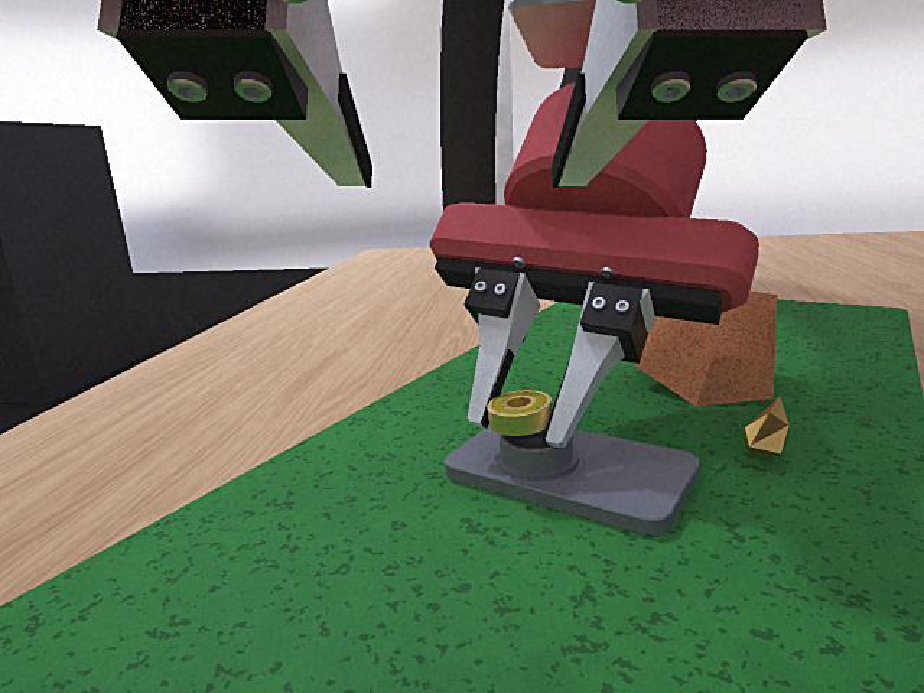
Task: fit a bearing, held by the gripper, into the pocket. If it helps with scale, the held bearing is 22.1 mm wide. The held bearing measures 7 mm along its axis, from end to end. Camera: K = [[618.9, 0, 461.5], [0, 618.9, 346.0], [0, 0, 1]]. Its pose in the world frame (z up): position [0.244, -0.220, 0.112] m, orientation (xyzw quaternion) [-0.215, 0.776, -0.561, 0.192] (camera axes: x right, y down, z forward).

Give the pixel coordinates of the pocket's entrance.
x=535, y=433
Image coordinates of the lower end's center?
x=521, y=421
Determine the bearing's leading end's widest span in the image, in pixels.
64 px
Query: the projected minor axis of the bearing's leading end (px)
27 px
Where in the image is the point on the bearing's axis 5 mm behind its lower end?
x=519, y=408
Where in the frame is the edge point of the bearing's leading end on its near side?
x=521, y=435
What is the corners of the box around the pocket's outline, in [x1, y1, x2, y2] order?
[503, 420, 568, 448]
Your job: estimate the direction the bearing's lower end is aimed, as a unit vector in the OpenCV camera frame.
[0.14, 0.95, 0.29]
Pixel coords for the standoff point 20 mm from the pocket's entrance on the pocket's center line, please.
x=534, y=380
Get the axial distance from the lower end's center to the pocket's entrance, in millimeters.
6 mm
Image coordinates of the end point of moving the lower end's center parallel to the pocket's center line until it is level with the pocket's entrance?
x=522, y=436
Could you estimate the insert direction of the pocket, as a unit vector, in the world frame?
[0.00, 0.00, -1.00]
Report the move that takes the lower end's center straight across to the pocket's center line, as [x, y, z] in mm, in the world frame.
[-3.1, -4.5, 0.0]
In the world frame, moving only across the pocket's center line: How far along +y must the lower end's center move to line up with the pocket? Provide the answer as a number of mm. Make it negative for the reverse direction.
-4
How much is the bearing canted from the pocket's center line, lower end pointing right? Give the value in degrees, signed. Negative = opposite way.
5
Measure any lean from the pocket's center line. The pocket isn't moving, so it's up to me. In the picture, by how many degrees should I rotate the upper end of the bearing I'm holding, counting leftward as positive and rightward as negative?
-5°
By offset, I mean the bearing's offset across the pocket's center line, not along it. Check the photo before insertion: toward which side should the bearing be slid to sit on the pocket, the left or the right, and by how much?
The right, 5 mm
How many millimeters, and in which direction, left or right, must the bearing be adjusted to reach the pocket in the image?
5 mm, right
